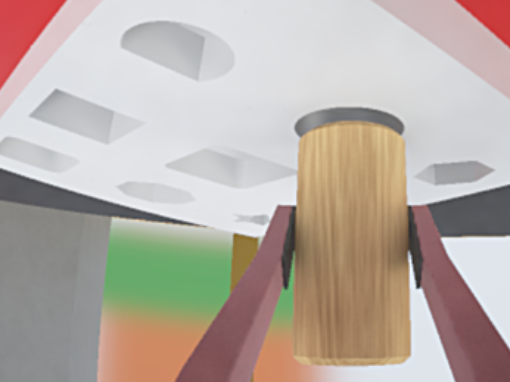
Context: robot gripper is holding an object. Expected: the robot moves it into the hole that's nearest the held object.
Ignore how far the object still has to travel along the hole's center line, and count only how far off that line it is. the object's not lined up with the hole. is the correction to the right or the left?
to the left

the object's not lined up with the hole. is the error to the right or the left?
to the right
